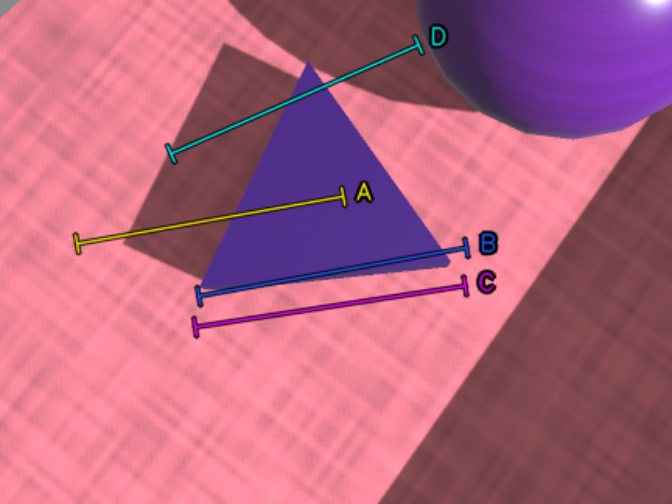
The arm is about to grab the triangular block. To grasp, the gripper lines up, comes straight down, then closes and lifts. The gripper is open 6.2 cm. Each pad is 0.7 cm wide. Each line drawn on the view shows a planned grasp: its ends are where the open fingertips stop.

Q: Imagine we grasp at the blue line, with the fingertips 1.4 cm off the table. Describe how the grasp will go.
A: It's held firmly, and lifts cleanly.
